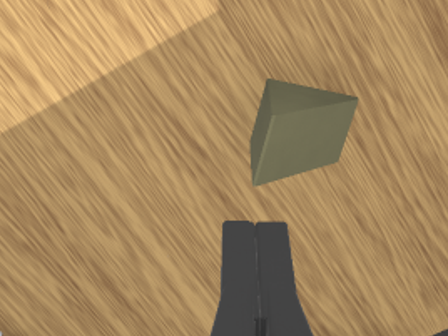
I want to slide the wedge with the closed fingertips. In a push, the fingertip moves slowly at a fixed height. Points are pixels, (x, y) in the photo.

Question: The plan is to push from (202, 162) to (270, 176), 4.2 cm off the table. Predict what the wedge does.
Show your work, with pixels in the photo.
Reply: In the photo, it goes mostly right.
The center of mass is at (292, 130). Projected to the push's height, it's at (296, 151).
The push's line passes below the center of mass.
Pushing right, below the center of mass, turns it counterclockwise.
Answer: It slides, and turns counterclockwise by about 25° (seen from above).
